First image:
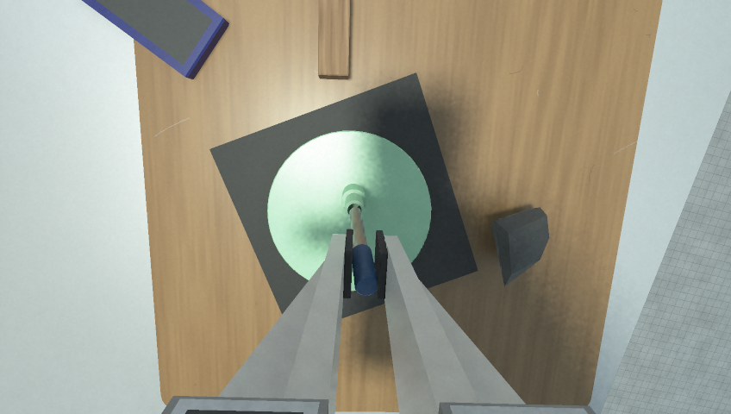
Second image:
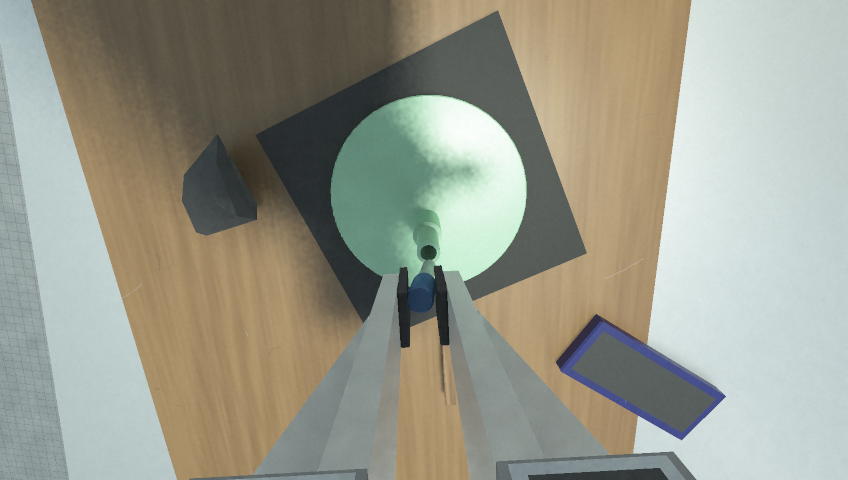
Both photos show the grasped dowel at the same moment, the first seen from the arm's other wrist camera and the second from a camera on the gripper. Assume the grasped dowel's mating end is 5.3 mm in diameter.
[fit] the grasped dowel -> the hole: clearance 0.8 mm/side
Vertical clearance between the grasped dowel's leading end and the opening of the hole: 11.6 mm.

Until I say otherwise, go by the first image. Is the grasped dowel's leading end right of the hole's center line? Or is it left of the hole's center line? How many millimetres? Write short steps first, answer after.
Tip at (355, 212), hole at (354, 210)
Gap along the axis ≈ 11.6 mm
Pushed straight in, it lands at (354, 207)
Its miss has a component of 0.3 px right
Scale that way ≈ 2.08 px/mm
Offset = 0.3 / 2.08 = 0.1 mm
So: right, 0.1 mm
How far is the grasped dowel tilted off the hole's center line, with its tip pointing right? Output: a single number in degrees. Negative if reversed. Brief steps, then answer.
Tip at (355, 212)
50 mm back along its center line: (365, 278)
If it were straight, that would be at (358, 246)
The difference has a component of 7.4 px right
At about 3.22 px/mm, that's 7.4 / 3.22 = 2.3 mm
Its rear end leans asin(2.3 / 50) = 3° that way, so its tip points left
So: -3
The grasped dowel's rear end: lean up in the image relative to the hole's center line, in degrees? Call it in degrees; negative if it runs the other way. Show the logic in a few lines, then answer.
Tip at (355, 212)
50 mm back along its center line: (365, 278)
If it were straight, that would be at (358, 246)
The difference has a component of 33.4 px down in the image
At about 3.07 px/mm, that's 33.4 / 3.07 = 10.9 mm
Its rear end leans asin(10.9 / 50) = 13° that way, so its tip points up in the image
So: -13
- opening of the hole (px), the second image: (428, 252)
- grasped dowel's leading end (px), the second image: (429, 266)
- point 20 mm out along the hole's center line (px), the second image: (429, 271)
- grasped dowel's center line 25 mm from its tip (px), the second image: (425, 278)
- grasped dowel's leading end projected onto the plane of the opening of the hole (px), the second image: (428, 256)
